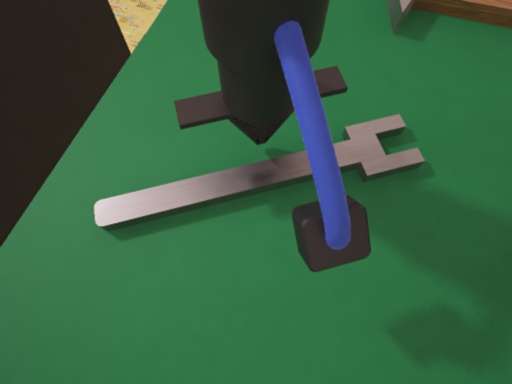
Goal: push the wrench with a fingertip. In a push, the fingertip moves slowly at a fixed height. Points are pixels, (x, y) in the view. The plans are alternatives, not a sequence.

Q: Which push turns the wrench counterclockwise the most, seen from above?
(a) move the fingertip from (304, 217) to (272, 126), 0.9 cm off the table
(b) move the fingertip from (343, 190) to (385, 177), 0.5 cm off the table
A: (a)
